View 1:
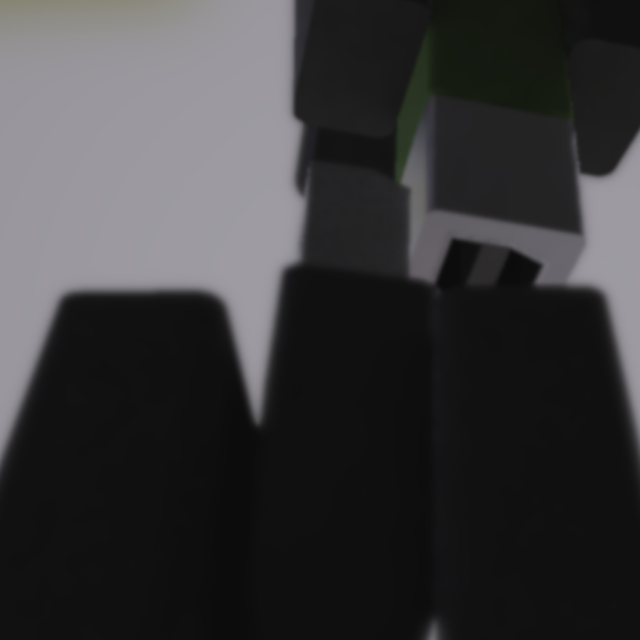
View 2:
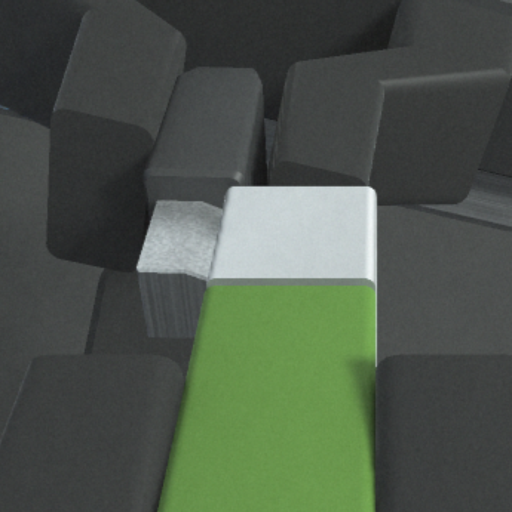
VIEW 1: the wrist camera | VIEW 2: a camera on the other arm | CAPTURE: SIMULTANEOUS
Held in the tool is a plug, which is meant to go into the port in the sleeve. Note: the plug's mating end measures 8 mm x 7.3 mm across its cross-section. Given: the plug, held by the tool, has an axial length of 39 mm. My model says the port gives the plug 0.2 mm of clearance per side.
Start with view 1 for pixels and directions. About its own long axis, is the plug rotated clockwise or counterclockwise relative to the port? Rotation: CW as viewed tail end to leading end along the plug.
Counterclockwise
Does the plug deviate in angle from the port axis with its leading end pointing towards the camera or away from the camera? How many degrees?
0 degrees
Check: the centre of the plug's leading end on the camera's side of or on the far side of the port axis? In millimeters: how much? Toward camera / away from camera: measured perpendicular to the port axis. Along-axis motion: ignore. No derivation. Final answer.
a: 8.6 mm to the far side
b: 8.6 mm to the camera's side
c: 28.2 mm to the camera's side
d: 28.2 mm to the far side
b
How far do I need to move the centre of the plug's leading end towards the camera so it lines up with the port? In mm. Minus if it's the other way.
-8.6
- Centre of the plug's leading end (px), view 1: (353, 205)
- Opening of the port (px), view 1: (485, 280)
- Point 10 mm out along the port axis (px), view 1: (489, 383)
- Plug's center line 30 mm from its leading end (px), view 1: (331, 585)
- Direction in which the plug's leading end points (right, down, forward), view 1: [0.01, -0.79, 0.61]
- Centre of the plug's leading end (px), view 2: (181, 306)
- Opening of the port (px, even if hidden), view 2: (304, 253)
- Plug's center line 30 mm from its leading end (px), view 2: (219, 147)
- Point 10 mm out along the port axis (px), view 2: (310, 193)
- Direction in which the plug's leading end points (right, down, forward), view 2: [0.00, 0.70, -0.72]
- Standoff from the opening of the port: 0.4 mm
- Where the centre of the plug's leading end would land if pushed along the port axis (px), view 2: (181, 309)
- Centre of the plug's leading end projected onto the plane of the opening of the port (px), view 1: (354, 201)
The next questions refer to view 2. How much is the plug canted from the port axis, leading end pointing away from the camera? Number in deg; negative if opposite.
0
